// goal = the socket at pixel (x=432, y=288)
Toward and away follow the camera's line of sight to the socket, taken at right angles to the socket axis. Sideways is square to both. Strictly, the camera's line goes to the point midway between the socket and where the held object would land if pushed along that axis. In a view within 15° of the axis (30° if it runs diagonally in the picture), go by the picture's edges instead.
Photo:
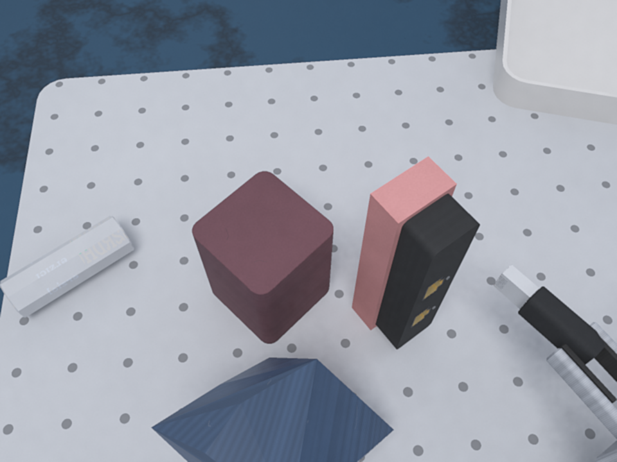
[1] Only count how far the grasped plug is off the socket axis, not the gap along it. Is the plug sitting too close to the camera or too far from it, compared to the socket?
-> Too far
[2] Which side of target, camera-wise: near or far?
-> Far.
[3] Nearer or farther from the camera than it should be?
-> farther
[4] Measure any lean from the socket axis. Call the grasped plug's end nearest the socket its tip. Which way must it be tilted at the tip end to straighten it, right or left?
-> right
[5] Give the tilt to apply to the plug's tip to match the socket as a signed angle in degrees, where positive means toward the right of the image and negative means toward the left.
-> +4°
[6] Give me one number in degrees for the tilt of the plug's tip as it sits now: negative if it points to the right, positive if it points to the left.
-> +4°
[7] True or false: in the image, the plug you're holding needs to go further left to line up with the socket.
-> True
